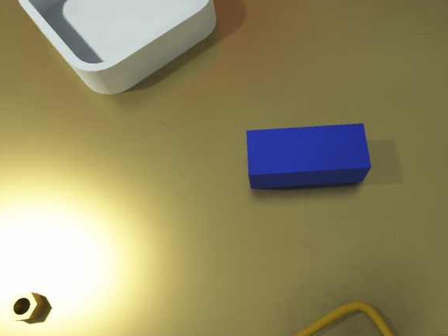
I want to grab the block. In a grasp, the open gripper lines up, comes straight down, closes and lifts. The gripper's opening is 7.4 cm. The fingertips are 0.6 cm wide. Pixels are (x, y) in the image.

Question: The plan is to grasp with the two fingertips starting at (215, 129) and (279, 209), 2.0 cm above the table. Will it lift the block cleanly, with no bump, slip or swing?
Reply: No.
